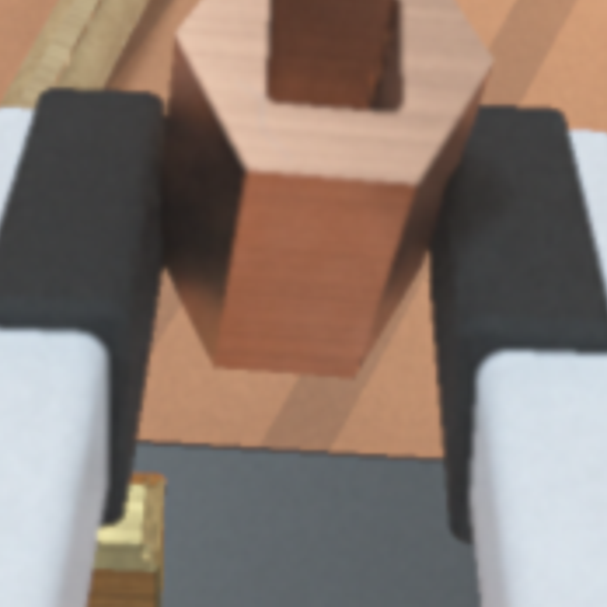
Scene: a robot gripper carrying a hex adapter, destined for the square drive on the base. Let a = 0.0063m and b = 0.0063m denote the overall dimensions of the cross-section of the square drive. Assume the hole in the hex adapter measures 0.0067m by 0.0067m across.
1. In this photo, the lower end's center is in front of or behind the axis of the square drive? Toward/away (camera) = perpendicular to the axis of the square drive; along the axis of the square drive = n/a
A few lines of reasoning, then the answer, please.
Lower end at (287, 258), square drive at (115, 513)
Gap along the axis ≈ 30.0 mm
Pushed straight on, it lands at (264, 445)
Its miss has a component of 72.5 px away from the viewer
Scale that way ≈ 15.14 px/mm
Offset = 72.5 / 15.14 = 4.8 mm
Answer: behind

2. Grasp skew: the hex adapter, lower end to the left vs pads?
yes

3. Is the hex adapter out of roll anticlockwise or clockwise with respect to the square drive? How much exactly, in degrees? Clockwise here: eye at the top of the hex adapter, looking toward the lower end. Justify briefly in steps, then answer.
Across its lower end, its midline runs from (161, 247) to (413, 268)
Matched to the square drive, that would run from (161, 247) to (413, 268)
So it's rolled about 0°
Answer: 0 deg

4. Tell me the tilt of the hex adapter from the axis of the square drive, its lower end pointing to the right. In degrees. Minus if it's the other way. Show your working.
Lower end at (287, 258)
20 mm back along its center line: (327, 83)
If it were straight, that would be at (309, 83)
The difference has a component of 17.7 px to the right
At about 19.84 px/mm, that's 17.7 / 19.84 = 0.9 mm
Its top leans asin(0.9 / 20) = 3° that way, so its lower end points to the left
Answer: -3
